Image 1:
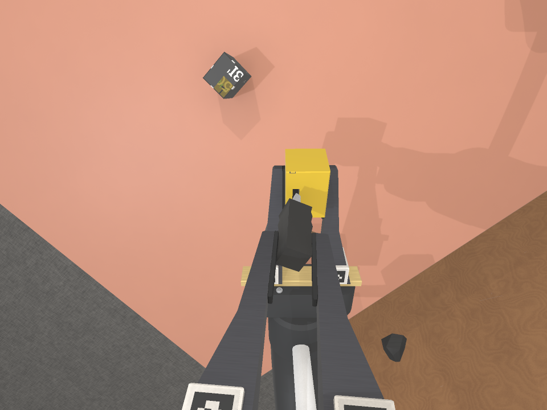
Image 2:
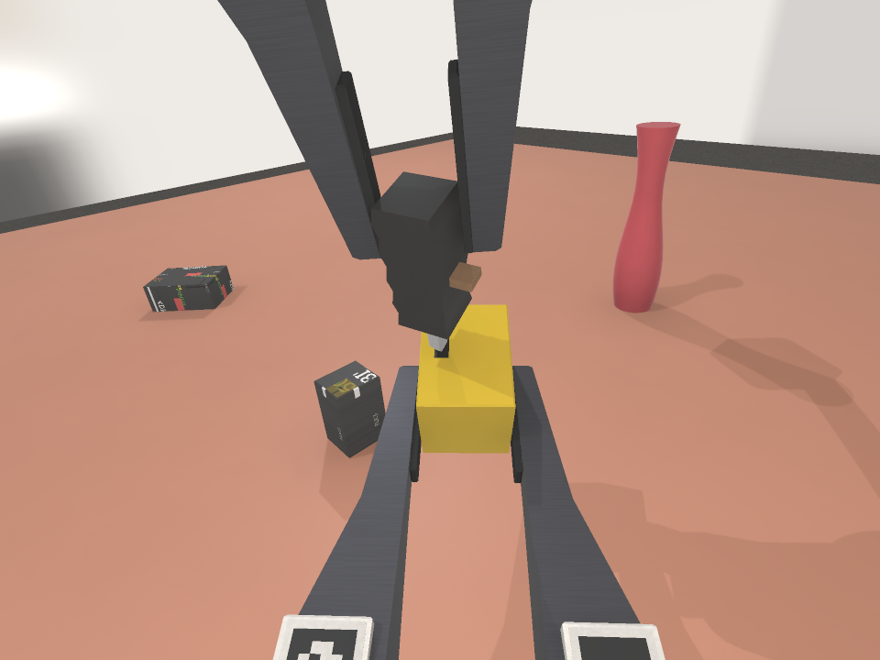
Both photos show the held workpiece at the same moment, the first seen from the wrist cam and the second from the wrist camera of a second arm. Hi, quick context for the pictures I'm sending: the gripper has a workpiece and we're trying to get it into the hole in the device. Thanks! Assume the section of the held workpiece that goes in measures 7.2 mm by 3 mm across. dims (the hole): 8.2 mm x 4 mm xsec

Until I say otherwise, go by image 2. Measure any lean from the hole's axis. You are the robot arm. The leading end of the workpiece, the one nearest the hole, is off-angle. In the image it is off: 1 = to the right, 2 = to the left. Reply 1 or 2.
1

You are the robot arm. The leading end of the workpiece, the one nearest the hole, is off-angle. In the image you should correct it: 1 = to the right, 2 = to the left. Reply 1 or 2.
2

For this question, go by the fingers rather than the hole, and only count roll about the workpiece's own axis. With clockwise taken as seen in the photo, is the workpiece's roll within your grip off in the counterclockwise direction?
No

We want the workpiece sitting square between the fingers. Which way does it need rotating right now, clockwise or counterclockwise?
It needs rotating counterclockwise, by 24°.

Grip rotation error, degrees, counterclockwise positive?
-24°

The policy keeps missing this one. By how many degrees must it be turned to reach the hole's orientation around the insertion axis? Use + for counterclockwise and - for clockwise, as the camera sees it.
24°
